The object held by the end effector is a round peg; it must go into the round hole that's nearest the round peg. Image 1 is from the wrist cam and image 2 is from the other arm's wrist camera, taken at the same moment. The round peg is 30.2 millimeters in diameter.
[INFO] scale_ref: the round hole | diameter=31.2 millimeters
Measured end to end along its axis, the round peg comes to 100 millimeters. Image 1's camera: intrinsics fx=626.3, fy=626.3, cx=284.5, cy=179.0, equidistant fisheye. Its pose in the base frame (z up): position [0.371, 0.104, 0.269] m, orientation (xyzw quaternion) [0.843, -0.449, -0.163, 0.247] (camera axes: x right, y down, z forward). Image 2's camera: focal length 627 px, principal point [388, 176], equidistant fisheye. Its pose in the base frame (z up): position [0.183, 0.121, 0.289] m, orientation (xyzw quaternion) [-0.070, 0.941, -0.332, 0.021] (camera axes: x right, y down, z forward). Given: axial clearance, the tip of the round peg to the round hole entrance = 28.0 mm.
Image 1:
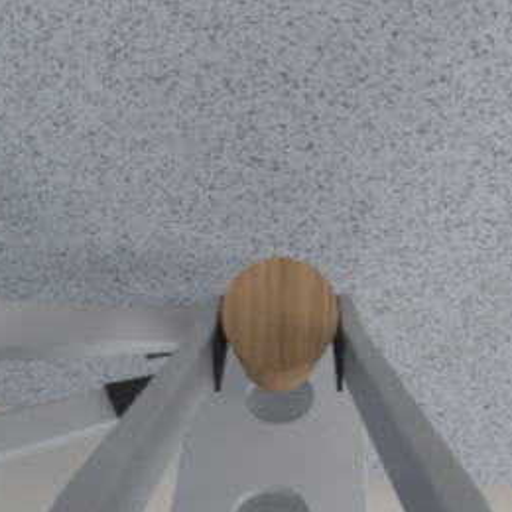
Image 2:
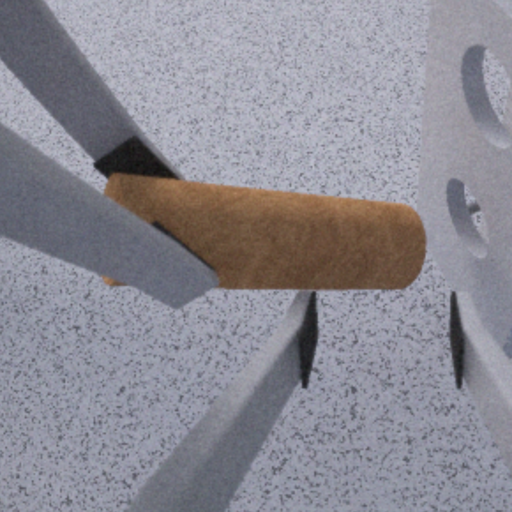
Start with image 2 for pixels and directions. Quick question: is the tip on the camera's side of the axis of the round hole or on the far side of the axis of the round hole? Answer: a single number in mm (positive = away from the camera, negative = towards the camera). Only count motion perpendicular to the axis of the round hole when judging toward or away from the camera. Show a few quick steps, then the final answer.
Image 2: tip at [397, 246], round hole at [466, 218]
Image 1: tip at [277, 356], round hole at [279, 395]
Let g be the gap along the axis, d the offset away from image 2's camera, and s the offset downward in image 2
s ≈ 0.0 mm
In image 2 it looks 26.0 mm out along the axis: 0.93 g + 0.36 d = 26.0
In image 1 it looks -0.2 mm across the axis (right is positive): 0.56 d - 0.83 s = -0.2
Solving: g = 28.1 mm, d = -0.4 mm
Answer: -0.4
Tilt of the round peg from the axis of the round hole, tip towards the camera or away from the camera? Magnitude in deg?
away, 28°
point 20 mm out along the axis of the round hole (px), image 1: [278, 367]
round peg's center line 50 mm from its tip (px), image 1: [278, 339]
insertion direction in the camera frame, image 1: [0.01, 0.83, 0.56]
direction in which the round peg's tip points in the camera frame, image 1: [-0.02, 0.39, 0.92]
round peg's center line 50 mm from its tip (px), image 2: [270, 239]
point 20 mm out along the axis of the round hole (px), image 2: [417, 238]
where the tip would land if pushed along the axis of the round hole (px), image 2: [467, 218]
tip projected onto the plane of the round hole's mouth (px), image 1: [278, 395]
